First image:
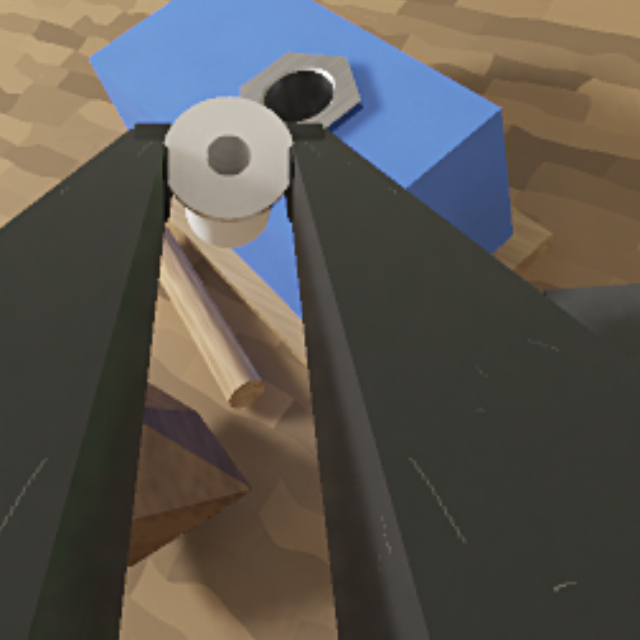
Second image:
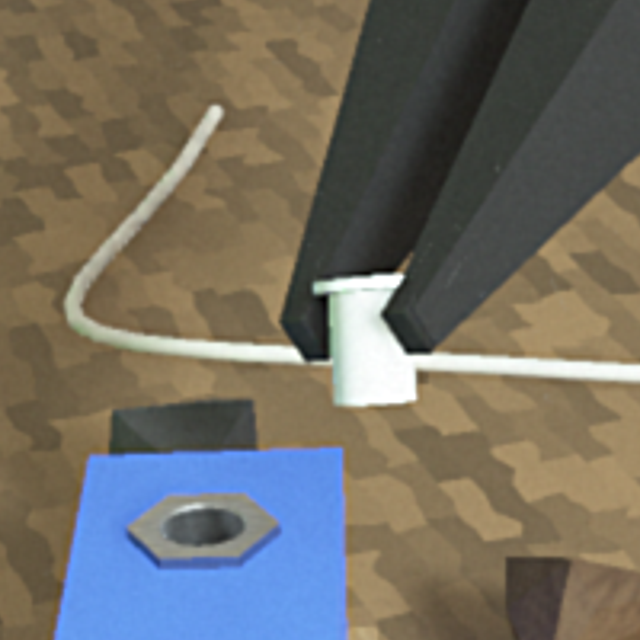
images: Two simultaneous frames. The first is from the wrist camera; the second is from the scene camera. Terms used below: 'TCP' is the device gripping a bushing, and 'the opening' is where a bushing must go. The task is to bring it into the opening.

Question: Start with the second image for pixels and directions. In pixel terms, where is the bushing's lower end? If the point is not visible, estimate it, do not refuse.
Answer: [375, 402]
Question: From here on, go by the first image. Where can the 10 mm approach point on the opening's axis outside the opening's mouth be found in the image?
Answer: [287, 63]
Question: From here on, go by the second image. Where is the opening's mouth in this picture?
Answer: [203, 524]
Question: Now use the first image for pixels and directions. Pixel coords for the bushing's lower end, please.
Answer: [228, 206]
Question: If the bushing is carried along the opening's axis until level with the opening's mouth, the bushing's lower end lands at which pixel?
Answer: [247, 246]
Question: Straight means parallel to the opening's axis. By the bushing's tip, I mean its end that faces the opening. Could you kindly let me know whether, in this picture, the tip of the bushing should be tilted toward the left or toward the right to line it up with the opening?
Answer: The tip should be tilted toward the right.
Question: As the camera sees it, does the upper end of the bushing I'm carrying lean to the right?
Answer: Yes
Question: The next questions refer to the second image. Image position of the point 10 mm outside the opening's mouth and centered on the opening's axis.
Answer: [200, 479]
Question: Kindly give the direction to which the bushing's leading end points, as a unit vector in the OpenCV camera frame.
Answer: [0.08, 0.97, 0.22]
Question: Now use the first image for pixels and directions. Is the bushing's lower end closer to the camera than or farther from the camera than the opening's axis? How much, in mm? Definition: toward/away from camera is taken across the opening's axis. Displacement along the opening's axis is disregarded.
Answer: 36 mm closer
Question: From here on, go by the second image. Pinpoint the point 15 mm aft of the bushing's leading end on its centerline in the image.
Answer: [371, 326]
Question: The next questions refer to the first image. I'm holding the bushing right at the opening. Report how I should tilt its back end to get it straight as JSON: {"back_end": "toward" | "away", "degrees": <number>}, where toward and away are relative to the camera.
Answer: {"back_end": "away", "degrees": 21}
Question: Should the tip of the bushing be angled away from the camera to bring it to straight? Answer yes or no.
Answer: no
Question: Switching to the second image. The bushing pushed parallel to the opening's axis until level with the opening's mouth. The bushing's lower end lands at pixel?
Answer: [376, 461]
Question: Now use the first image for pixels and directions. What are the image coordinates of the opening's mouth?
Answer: [297, 93]
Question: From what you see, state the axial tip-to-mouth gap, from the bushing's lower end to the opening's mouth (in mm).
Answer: 13
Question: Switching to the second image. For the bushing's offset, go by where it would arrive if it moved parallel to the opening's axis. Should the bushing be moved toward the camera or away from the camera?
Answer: toward the camera
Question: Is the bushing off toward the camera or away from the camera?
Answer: away from the camera
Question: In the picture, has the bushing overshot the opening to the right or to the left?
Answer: It has overshot to the right.
